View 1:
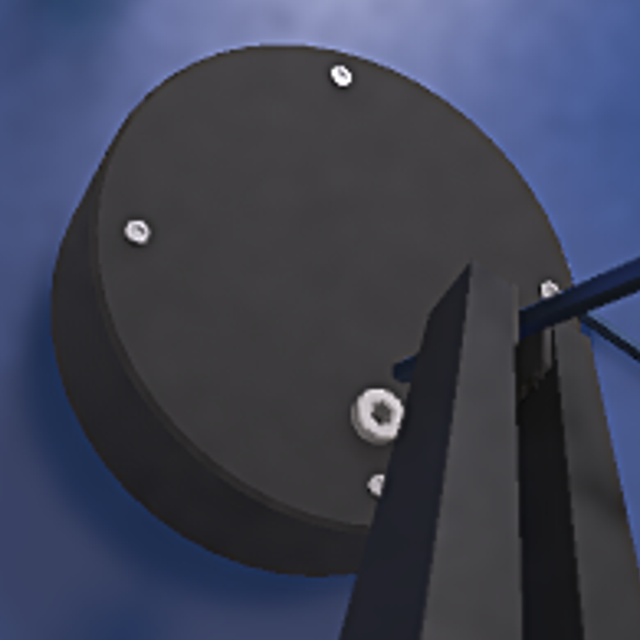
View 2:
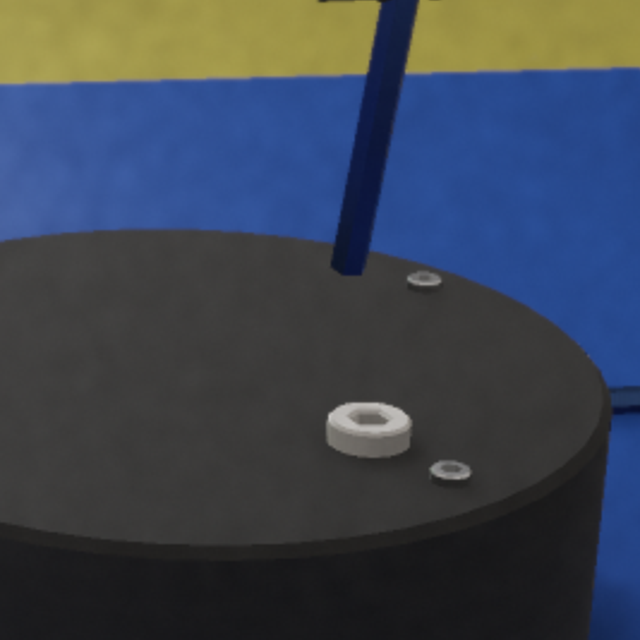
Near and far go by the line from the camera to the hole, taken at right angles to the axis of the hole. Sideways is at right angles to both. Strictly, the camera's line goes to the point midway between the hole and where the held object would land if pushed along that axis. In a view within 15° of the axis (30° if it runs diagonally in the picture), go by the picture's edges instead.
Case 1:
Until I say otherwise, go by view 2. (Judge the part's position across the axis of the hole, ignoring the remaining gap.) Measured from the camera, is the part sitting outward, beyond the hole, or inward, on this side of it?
Inward
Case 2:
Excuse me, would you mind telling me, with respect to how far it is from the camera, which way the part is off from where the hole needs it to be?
Too near the camera
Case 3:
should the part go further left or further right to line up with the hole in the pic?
further right
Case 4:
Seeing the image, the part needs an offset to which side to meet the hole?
The right
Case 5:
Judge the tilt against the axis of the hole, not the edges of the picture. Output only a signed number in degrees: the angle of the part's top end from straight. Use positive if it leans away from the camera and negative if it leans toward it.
-13
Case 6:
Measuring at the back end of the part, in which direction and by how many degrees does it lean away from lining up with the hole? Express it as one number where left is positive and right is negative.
-6°
